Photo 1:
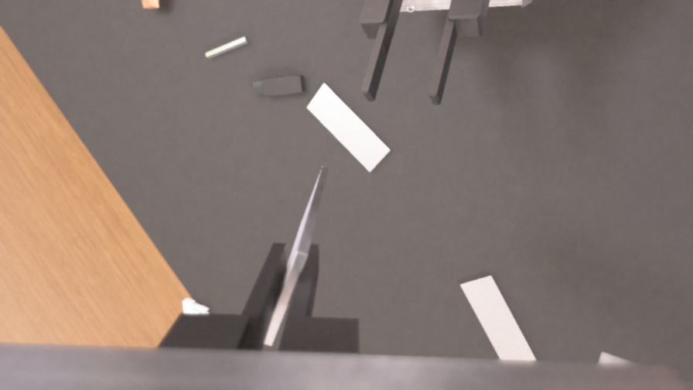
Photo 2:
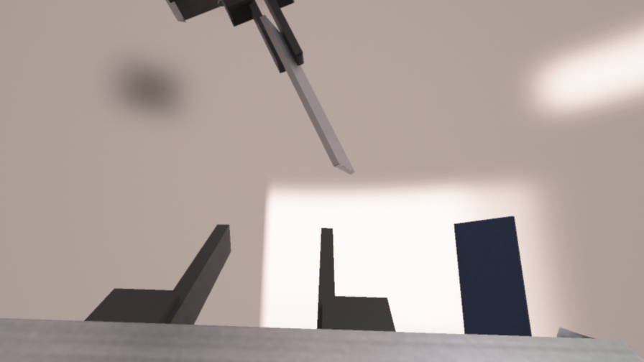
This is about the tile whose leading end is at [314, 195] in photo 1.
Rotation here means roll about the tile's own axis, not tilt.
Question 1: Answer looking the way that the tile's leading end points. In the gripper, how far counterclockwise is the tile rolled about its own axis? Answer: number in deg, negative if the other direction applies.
-20
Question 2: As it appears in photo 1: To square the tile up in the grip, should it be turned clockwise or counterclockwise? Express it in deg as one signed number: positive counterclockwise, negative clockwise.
20
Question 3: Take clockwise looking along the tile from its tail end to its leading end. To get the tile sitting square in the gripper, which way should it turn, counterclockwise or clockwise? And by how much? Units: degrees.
Counterclockwise, 20°
